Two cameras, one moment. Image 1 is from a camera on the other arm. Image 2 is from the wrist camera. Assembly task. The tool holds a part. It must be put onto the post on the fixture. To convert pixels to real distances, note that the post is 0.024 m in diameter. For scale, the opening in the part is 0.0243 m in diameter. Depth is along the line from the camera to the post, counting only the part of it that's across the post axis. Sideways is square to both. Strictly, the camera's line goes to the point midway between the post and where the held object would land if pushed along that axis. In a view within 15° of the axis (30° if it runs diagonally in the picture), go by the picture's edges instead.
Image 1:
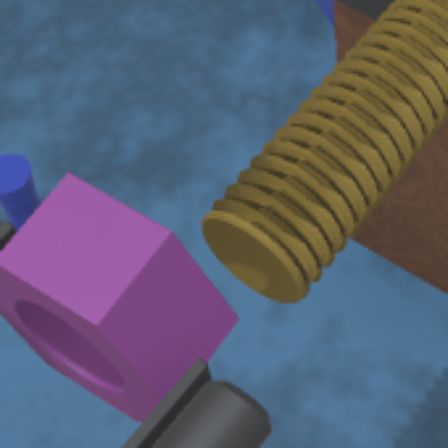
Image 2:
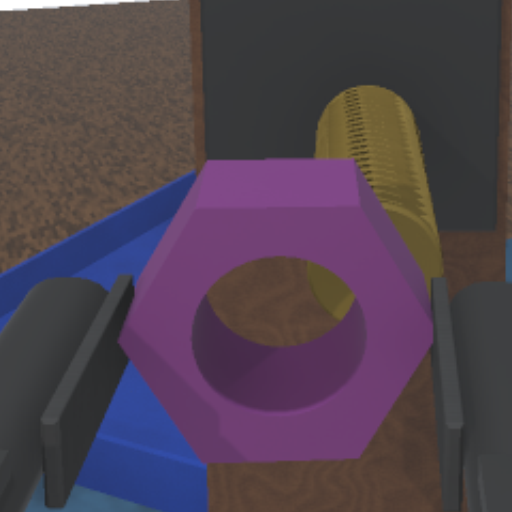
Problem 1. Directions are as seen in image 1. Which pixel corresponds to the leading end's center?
[138, 259]
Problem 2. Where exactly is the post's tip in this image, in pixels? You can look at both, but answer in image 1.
[249, 261]
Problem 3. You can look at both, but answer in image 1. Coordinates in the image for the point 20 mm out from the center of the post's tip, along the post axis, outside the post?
[181, 344]
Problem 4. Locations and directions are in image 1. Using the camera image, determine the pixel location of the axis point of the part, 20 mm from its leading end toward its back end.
[70, 345]
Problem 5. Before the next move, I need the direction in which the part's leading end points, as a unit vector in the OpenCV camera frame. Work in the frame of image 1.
[0.50, -0.73, 0.46]
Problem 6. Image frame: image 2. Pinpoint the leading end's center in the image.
[281, 275]
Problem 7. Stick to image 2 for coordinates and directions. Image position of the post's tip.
[374, 269]
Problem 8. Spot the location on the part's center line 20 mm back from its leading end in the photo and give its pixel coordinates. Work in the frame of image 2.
[279, 336]
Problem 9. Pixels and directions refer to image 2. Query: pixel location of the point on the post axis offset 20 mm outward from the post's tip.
[377, 324]
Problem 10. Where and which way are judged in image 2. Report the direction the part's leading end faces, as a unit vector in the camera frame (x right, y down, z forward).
[-0.07, -0.22, 0.97]
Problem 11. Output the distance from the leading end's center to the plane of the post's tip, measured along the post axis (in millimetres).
12.6 mm
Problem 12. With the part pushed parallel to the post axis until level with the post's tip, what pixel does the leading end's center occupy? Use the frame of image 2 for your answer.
[286, 243]
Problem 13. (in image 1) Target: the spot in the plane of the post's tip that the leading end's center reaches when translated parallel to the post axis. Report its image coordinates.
[182, 209]
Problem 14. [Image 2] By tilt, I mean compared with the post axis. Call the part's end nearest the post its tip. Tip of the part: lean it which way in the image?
Right
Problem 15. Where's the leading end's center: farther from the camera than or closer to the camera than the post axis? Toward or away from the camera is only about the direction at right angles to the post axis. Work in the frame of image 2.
closer
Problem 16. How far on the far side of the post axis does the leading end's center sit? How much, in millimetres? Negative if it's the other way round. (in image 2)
-4.1
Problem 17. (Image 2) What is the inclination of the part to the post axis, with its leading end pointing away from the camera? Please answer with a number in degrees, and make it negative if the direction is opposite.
0.0
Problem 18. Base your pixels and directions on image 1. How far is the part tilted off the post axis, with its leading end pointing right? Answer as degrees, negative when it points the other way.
-2.1
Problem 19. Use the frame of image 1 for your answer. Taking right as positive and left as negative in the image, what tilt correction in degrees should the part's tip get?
2.1°
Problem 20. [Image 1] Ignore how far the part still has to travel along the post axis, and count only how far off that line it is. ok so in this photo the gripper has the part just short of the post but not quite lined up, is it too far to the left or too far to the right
too far to the left
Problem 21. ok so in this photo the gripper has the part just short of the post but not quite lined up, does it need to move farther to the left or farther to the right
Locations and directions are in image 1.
farther to the right
